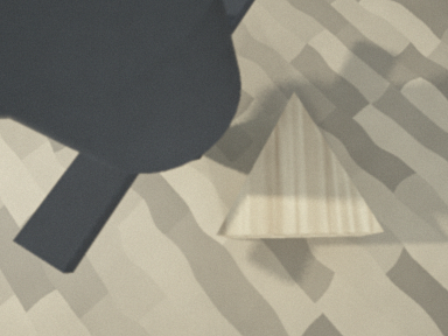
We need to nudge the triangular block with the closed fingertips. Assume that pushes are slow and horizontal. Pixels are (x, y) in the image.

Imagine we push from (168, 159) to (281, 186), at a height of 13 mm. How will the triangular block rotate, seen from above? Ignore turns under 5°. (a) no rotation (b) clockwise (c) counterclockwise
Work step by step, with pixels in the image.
In the image, it goes mostly right.
The center of mass is at (296, 189).
The push's line passes through the center of mass.
Pushing right, through the center of mass, slides it with almost no turn.
Answer: a
